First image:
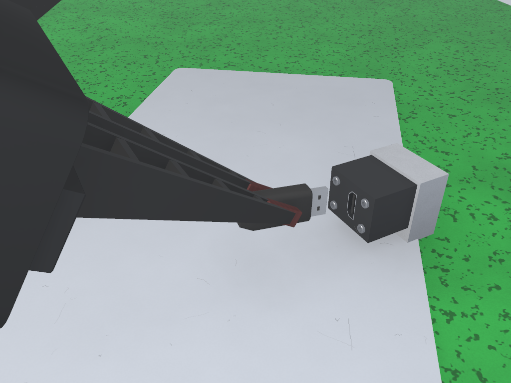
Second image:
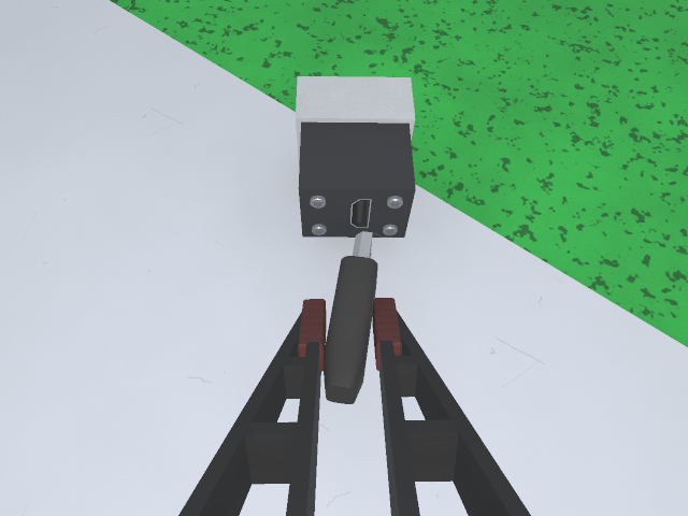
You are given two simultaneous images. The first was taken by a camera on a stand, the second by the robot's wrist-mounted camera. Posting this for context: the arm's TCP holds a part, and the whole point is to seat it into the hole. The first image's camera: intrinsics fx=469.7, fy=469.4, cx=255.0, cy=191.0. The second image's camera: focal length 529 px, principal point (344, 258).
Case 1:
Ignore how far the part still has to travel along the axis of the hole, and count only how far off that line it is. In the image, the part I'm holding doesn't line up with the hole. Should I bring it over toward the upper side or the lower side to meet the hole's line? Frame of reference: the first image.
lower
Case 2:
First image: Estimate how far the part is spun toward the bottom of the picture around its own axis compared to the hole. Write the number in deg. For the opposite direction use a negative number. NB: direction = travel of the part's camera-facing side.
-2
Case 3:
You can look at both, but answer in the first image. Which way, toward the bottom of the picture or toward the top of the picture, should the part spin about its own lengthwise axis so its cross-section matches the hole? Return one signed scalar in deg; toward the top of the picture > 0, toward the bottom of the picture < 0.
-2
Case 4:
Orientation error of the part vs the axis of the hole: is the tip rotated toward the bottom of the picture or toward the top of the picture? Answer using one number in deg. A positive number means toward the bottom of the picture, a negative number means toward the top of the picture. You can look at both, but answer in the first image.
8
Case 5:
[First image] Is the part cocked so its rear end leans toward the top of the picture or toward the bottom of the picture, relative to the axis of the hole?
up
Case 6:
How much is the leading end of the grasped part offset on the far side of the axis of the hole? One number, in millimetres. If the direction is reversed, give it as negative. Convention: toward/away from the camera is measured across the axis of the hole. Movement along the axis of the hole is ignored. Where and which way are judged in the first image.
-6
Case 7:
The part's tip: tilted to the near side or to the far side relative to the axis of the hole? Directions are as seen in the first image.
near side
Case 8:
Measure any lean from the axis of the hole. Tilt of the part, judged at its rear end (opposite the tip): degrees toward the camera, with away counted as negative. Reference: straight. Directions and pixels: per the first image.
-6°
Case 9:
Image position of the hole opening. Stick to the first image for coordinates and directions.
(351, 204)
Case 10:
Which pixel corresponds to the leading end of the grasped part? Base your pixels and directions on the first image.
(325, 199)
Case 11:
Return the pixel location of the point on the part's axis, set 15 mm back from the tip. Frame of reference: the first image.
(295, 204)
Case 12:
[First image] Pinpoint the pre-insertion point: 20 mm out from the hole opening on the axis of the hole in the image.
(318, 216)
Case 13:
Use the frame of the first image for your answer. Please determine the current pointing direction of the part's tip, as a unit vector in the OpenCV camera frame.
[0.95, -0.15, 0.28]
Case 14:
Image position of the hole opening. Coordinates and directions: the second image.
(360, 214)
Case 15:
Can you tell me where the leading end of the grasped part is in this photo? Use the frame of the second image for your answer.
(363, 245)
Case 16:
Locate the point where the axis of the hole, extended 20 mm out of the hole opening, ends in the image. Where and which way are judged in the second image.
(362, 270)
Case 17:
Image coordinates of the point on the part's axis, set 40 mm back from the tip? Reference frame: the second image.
(341, 383)
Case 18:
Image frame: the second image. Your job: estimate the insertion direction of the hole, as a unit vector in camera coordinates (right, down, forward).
[-0.01, -0.87, 0.50]
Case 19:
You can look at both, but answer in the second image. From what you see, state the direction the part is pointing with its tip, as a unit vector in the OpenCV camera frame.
[0.15, -0.83, 0.53]
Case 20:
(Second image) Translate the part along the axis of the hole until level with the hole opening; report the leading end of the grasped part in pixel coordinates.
(362, 196)
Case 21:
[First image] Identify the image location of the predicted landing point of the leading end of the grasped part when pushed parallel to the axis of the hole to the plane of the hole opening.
(353, 190)
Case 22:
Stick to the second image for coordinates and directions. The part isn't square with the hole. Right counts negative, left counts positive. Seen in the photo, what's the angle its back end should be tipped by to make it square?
-9°
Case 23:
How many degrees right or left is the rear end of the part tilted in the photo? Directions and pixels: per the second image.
9° left.
